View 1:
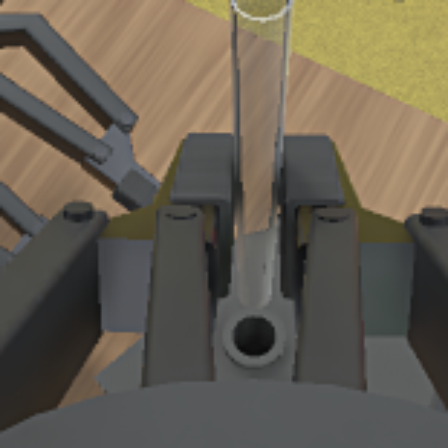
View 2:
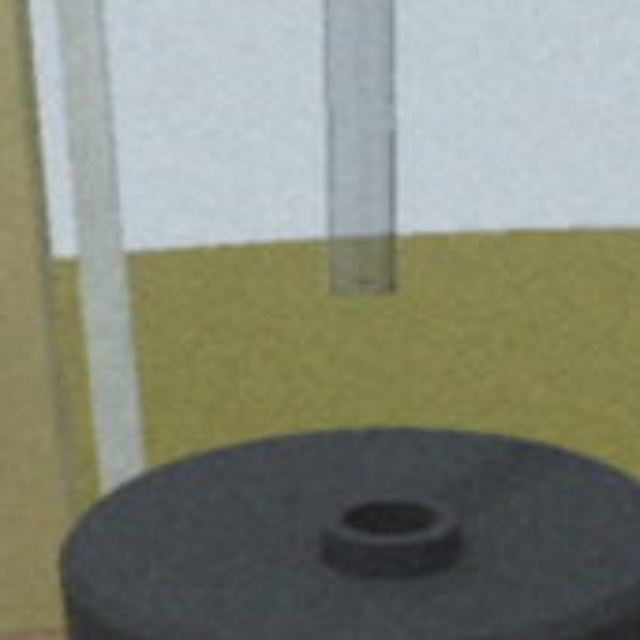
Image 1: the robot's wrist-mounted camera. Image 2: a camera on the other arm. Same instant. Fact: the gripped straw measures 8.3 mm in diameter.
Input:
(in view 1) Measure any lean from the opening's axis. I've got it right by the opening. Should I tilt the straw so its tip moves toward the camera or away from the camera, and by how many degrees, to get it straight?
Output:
Tip toward the camera, 2°
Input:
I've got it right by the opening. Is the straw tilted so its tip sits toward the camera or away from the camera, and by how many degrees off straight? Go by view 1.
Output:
Tip away from the camera, 2°
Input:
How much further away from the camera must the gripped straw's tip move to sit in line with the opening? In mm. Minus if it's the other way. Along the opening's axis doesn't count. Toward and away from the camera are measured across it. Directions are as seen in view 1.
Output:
-3.0
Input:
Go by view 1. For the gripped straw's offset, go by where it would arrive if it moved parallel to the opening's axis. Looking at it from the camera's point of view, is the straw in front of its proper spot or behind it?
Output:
behind
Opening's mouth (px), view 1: (254, 336)
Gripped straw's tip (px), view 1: (254, 293)
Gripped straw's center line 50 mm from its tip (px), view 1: (256, 227)
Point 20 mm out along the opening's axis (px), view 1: (254, 316)
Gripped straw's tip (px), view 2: (362, 289)
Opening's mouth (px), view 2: (390, 517)
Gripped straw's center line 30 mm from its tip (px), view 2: (359, 39)
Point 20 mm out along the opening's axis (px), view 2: (385, 365)
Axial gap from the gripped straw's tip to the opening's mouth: 30.1 mm
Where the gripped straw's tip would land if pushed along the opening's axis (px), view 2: (371, 523)
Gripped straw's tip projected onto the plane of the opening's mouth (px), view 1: (254, 326)
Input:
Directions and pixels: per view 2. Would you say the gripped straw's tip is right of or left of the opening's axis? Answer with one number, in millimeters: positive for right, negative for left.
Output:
-2.4
